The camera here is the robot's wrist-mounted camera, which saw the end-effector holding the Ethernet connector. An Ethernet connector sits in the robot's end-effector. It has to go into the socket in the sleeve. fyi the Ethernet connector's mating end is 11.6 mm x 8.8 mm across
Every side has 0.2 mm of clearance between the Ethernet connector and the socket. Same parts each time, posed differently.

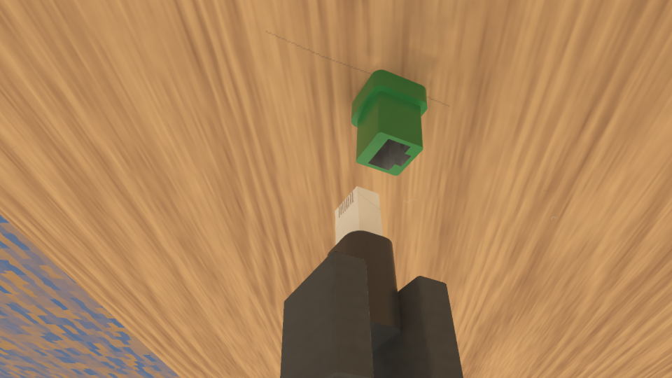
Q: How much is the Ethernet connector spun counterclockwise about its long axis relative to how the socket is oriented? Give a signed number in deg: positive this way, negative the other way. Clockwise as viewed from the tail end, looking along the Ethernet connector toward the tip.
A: -4

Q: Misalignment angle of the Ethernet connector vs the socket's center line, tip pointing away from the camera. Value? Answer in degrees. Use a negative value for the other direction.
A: 4
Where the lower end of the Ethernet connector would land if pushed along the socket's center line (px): [358, 154]

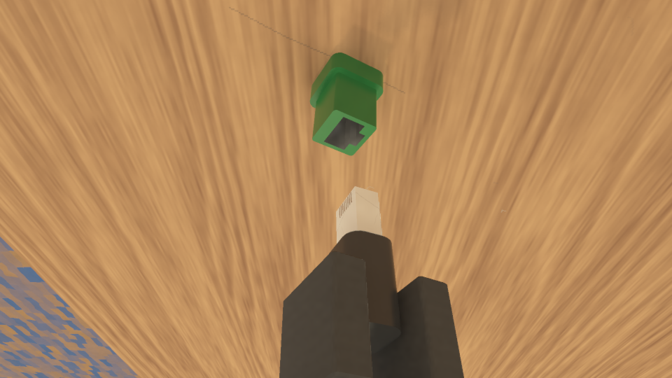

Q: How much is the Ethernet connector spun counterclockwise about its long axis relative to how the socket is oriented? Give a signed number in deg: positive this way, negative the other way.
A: 4

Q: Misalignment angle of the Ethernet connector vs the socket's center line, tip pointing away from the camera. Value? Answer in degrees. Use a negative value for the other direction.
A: 3

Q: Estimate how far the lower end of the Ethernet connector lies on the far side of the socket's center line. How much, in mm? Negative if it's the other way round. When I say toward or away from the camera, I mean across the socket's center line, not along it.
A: 0.3
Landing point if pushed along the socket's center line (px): [358, 135]

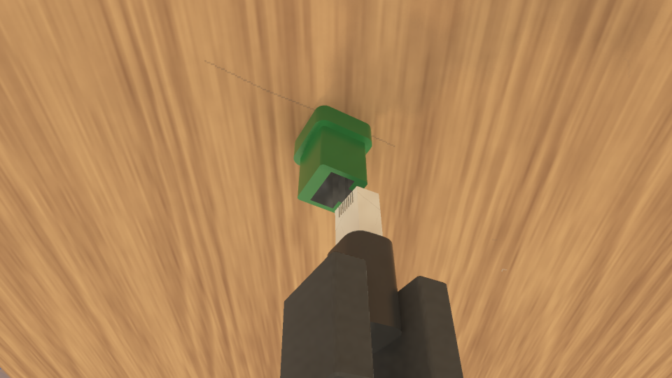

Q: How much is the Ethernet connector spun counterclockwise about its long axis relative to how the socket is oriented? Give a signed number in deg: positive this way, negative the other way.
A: 0

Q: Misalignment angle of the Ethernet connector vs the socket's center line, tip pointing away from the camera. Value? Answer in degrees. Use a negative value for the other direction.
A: -5

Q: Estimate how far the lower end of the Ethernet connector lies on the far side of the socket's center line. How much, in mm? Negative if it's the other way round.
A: 1.0
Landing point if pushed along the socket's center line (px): [356, 192]
